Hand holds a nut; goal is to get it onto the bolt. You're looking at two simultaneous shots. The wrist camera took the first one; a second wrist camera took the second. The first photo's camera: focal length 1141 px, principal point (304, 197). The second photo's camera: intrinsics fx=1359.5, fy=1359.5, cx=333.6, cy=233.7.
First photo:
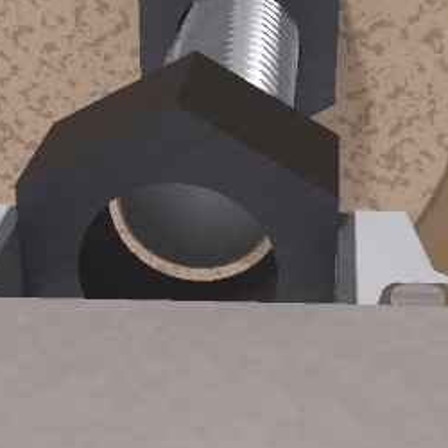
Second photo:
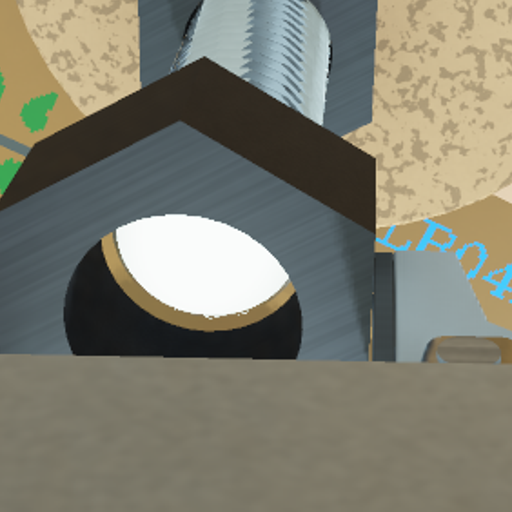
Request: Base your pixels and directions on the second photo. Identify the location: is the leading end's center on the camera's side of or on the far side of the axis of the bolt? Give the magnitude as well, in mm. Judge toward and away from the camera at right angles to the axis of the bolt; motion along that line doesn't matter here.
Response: Far side, 0.1 mm
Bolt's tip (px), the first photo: (197, 198)
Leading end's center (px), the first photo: (197, 202)
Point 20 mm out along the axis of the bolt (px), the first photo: (174, 283)
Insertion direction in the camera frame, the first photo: [0.03, -0.42, 0.90]
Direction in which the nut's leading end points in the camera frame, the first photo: [0.03, -0.42, 0.91]
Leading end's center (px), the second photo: (206, 238)
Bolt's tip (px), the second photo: (208, 233)
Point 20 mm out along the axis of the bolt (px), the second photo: (181, 334)
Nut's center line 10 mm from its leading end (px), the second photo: (193, 286)
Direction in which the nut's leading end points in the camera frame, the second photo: [0.03, -0.43, 0.90]
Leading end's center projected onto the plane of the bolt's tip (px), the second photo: (207, 233)
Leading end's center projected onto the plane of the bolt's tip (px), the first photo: (198, 198)

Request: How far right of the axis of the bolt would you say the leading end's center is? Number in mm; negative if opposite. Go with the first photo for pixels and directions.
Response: 0.1
